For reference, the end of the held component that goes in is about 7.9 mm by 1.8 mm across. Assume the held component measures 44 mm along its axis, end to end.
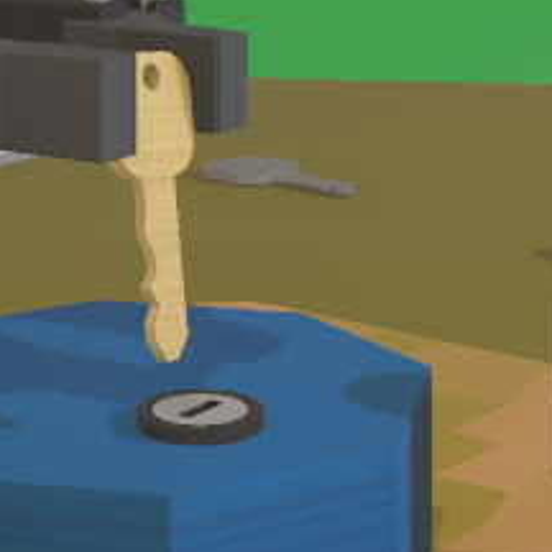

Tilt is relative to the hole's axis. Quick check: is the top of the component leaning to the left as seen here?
Yes.
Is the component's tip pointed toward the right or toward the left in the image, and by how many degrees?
Toward the right, 5°
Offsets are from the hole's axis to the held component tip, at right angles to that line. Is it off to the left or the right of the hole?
left
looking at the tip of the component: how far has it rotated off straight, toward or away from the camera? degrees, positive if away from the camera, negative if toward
-10°
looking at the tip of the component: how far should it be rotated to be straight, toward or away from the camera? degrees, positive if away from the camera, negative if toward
+10°
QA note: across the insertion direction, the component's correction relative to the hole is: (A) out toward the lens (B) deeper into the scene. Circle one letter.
B
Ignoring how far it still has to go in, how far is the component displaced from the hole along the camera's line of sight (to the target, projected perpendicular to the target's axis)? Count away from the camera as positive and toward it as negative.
-5.0 mm
